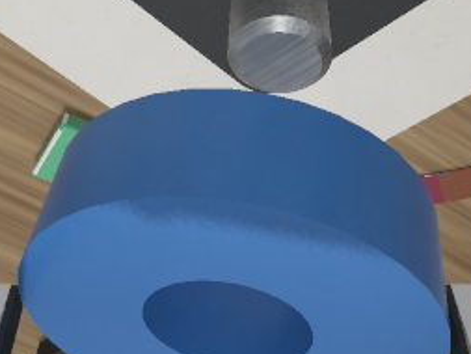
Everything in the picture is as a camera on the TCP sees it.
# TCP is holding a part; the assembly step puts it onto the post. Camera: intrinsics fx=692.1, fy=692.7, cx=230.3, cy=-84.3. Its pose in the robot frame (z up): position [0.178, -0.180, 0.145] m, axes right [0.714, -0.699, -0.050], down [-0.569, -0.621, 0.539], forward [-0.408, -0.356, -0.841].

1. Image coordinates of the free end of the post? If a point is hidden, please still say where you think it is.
x=279, y=63
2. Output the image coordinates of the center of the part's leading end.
x=241, y=217
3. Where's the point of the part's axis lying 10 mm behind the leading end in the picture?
x=232, y=283
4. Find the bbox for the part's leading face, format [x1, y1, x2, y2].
[58, 86, 437, 315]
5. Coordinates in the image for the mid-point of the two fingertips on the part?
x=230, y=294
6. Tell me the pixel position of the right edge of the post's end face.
x=322, y=64
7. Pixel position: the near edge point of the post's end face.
x=280, y=32
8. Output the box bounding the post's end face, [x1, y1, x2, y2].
[237, 32, 322, 93]
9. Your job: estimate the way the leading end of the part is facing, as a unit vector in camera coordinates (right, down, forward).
[0.14, -0.56, 0.82]
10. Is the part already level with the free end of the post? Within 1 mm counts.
no
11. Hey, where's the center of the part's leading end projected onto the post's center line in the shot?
x=281, y=204
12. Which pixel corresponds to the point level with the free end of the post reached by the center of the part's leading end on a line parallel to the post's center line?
x=247, y=76
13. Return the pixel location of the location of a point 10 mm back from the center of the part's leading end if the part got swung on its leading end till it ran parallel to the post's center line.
x=239, y=283
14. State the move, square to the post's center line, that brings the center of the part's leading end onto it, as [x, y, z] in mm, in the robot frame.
[6.7, -1.5, 0.0]
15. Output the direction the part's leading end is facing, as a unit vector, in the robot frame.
[0.08, -0.04, -1.00]
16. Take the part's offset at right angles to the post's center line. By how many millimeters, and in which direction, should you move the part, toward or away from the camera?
3.5 mm toward the camera
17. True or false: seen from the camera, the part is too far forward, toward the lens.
False
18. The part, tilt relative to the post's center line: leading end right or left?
right
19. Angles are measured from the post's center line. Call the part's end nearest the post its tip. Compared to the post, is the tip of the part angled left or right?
Right.
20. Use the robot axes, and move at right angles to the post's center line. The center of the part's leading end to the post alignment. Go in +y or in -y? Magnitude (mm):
1.5 mm -y
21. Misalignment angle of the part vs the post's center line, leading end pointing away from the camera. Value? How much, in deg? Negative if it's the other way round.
-2
